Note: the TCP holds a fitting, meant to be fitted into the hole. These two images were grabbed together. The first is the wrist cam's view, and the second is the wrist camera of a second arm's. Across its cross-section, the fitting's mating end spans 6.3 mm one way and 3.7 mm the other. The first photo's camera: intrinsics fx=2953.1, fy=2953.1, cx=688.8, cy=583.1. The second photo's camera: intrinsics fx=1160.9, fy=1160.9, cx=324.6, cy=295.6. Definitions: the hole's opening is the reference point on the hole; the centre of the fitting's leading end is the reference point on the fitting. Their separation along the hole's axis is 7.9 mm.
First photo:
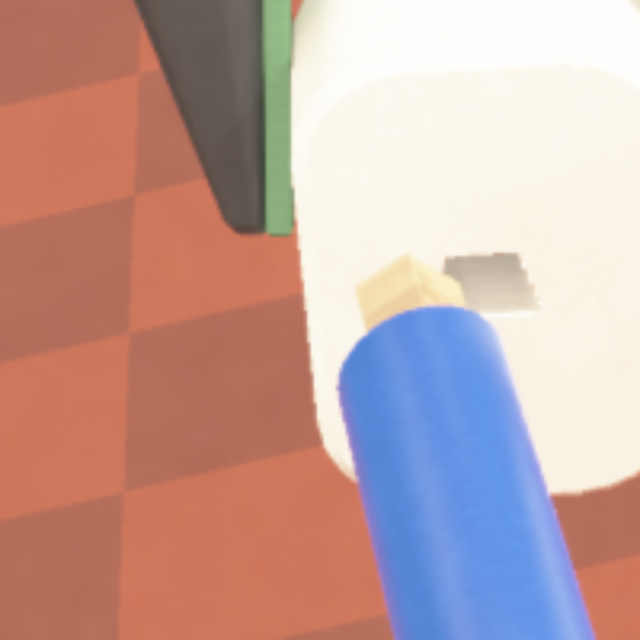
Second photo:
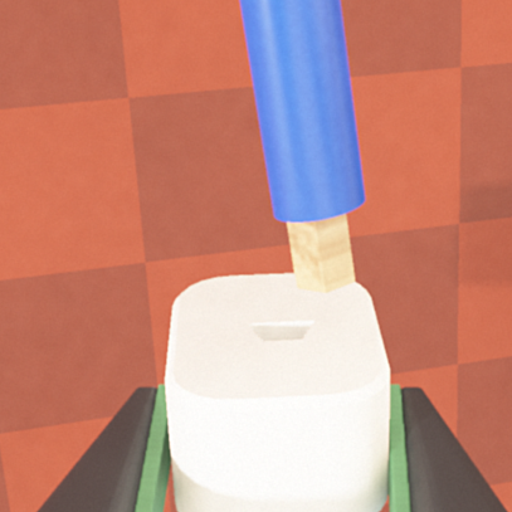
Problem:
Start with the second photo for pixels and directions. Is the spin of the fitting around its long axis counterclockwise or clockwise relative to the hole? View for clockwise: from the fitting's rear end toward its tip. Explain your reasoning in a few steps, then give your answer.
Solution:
Across its tip, its midline runs from (306, 293) to (354, 275)
Matched to the hole, that would run from (302, 288) to (359, 279)
So it's rolled about 30° counterclockwise
Answer: counterclockwise
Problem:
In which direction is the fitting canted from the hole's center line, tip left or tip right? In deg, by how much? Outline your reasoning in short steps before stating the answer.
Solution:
Tip at (330, 284)
20 mm back along its center line: (304, 101)
If it were straight, that would be at (328, 101)
The difference has a component of 23.9 px left
At about 9.96 px/mm, that's 23.9 / 9.96 = 2.4 mm
Its rear end leans asin(2.4 / 20) = 7° that way, so its tip points right
Answer: 7 deg right
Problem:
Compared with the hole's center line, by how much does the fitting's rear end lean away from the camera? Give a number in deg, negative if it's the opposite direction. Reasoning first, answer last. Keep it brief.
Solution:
Tip at (330, 284)
20 mm back along its center line: (304, 101)
If it were straight, that would be at (328, 101)
The difference has a component of 2.2 px away from the camera
At about 2.67 px/mm, that's 2.2 / 2.67 = 0.8 mm
Its rear end leans asin(0.8 / 20) = 2° that way, so its tip points towards the camera
Answer: 2
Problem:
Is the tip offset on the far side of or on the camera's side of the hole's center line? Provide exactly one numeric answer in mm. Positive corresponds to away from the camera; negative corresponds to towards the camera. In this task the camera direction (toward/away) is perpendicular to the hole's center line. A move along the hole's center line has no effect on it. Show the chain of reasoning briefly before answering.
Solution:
The second photo: tip at (330, 284), hole at (281, 331)
The first photo: tip at (397, 288), hole at (483, 286)
Let g be the gap along the axis, d the offset away from the second photo's camera, and s the offset to the right in the second photo
s ≈ 5.5 mm
In the second photo it looks 4.9 mm out along the axis: 0.9 g + 0.45 d - 0.01 s = 4.9
In the first photo it looks -0.3 mm out along the axis: 0.52 g + 0.85 d - 0.07 s = -0.3
Solving: g = 7.9 mm, d = -4.7 mm
Answer: -4.7
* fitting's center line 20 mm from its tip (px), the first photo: (452, 488)
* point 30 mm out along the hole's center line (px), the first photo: (512, 568)
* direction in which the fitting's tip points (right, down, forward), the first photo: [-0.22, -0.62, 0.75]
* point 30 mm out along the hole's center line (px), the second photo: (273, 70)
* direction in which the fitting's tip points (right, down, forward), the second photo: [0.13, 0.92, 0.38]
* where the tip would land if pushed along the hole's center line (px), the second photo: (331, 349)
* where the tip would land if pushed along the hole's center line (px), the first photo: (393, 222)
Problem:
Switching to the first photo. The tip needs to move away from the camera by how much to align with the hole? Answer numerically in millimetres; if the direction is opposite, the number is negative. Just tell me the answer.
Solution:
5.0
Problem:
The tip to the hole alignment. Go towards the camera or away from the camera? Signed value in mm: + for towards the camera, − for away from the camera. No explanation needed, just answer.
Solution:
-5.0
